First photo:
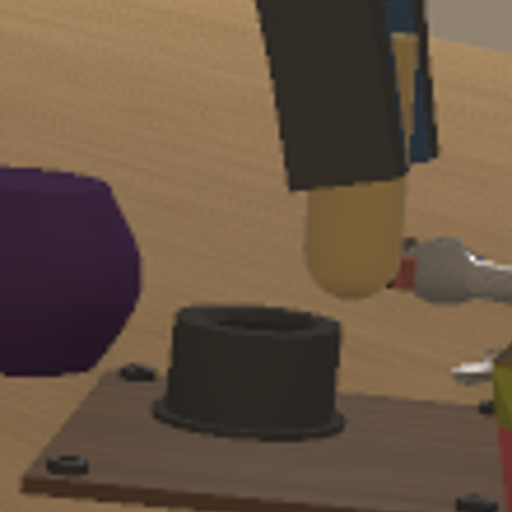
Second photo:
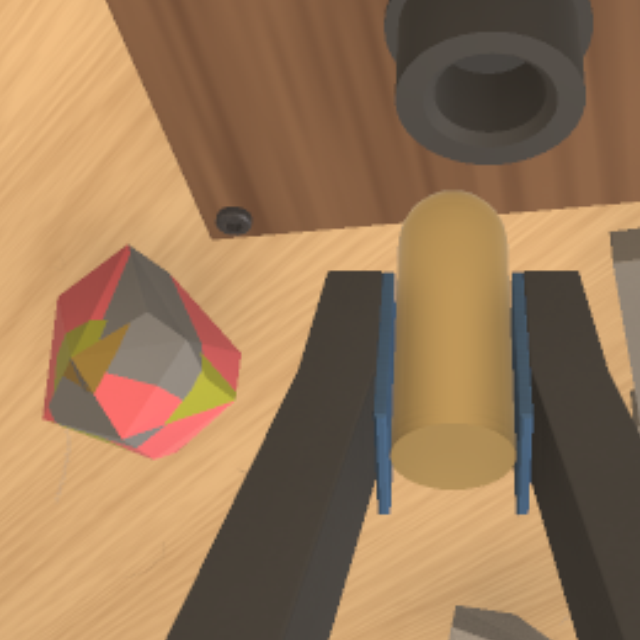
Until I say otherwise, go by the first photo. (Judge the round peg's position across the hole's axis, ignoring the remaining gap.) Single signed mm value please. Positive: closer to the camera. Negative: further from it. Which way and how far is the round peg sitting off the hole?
8
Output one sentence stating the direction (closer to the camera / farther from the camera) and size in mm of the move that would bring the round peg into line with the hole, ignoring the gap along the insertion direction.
Move it 8 mm farther from the camera.
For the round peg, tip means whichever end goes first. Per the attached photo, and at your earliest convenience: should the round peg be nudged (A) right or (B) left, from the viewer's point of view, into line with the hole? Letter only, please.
B
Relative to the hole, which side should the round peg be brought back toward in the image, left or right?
Left
